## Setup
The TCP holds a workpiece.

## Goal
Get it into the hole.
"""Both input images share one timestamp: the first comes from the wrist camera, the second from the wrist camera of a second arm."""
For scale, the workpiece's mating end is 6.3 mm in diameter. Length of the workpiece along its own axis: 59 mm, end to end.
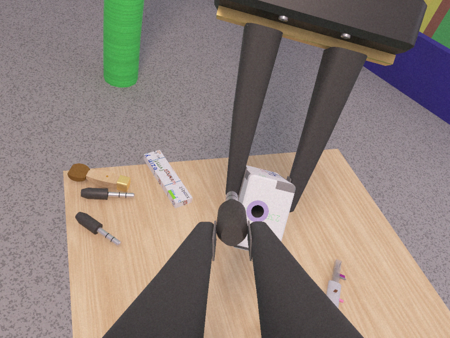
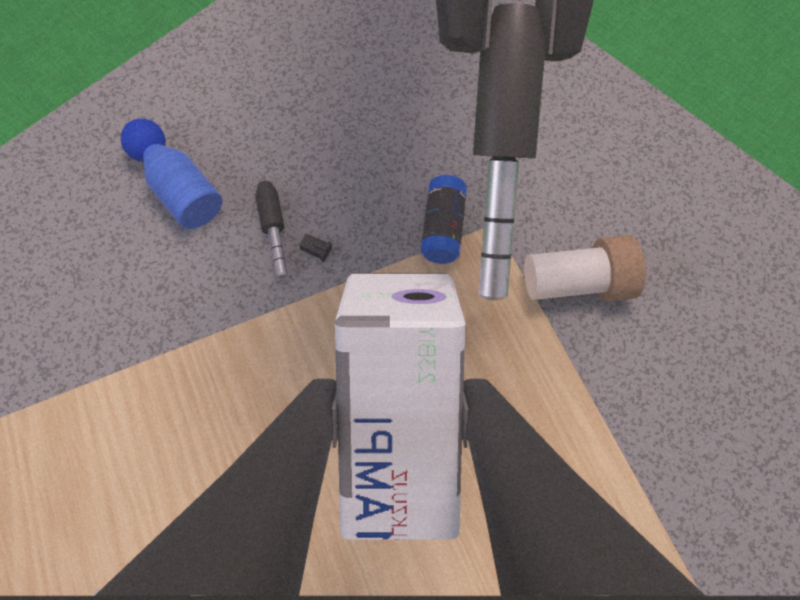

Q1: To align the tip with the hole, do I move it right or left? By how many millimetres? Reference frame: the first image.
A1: right, 14.1 mm

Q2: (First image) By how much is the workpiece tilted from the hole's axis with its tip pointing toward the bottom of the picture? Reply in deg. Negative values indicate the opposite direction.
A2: -4

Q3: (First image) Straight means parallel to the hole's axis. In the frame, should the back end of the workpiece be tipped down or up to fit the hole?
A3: up

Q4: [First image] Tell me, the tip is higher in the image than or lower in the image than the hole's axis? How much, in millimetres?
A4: higher, 8.6 mm

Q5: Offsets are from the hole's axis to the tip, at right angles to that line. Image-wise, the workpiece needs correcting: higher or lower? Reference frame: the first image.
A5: Lower

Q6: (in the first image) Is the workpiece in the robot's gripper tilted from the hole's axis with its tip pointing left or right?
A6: right
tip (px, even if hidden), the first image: (231, 196)
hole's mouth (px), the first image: (257, 211)
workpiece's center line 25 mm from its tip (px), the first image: (231, 210)
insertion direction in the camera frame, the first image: [-0.06, -0.12, 0.99]
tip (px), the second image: (492, 298)
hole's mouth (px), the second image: (418, 296)
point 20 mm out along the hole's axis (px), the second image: (419, 206)
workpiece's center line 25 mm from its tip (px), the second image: (502, 181)
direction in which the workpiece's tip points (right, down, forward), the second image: [-0.05, 0.98, 0.19]
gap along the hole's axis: 0.9 mm
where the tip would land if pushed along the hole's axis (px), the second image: (492, 302)
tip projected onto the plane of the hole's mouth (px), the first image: (231, 196)
